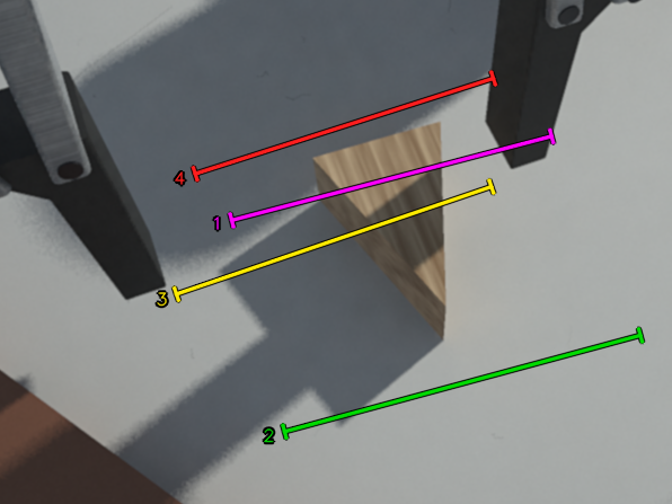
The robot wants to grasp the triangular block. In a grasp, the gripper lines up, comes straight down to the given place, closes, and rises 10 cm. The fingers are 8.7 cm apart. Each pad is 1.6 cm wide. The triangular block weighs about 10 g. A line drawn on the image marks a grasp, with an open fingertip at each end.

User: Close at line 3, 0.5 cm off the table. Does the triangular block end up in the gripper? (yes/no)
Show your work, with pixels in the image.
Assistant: Open fingertips: (176, 294) and (491, 186)
Way in: clear.
The fingers overlap it by 1.5 cm from their tips.
Width at the pads: 3.0 cm
Once gripped, the pads press on it about 20° from head-on.
Weight: about 10 g
Center of mass: (399, 212), 0.1 cm horizontally from the middle of where it's gripped
The pads can hold that.
Answer: yes
